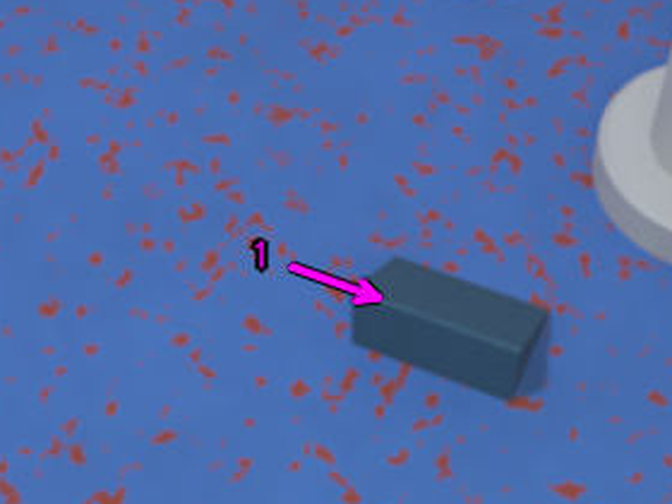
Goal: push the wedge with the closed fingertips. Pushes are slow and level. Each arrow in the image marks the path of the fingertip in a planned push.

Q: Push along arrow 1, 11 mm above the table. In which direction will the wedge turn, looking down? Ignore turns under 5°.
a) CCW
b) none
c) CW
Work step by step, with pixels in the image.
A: The push goes from (292, 267) to (377, 297).
In the image, it goes mostly right.
The center of mass is at (446, 323).
The push's line passes through the center of mass.
Pushing right, through the center of mass, slides it with almost no turn.
Answer: b
